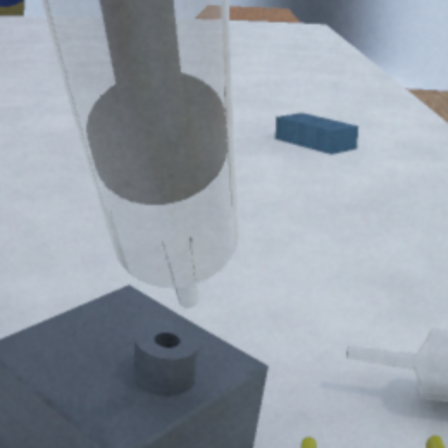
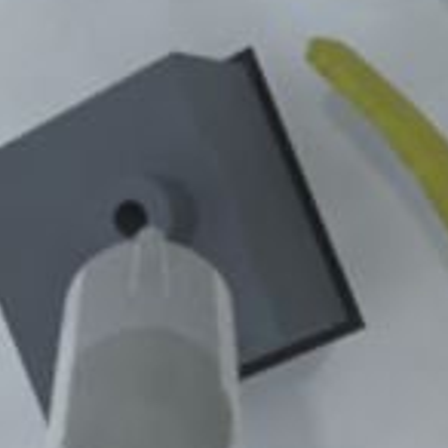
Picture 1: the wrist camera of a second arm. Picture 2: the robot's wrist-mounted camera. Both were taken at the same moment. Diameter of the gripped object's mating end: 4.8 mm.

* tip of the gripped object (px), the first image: (188, 298)
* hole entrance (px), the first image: (167, 340)
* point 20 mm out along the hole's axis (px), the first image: (176, 255)
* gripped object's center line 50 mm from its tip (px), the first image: (153, 111)
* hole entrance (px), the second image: (130, 218)
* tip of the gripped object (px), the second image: (150, 239)
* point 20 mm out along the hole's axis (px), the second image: (65, 222)
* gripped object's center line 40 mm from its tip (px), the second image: (146, 390)
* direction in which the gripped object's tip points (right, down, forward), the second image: [0.00, -0.53, 0.85]
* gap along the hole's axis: 17.4 mm
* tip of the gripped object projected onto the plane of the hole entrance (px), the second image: (202, 235)
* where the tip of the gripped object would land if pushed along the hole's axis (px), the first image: (179, 374)
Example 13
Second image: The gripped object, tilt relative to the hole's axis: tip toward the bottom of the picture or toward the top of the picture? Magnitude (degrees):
up, 24 degrees
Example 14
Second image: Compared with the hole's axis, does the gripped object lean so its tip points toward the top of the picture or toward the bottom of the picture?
up
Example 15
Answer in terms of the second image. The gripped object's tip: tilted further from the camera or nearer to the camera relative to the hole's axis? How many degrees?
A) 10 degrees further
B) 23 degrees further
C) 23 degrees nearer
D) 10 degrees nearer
B
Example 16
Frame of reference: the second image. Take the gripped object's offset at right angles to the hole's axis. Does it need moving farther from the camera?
Yes.
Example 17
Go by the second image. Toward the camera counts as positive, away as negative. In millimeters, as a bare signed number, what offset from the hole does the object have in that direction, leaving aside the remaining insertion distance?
11.3
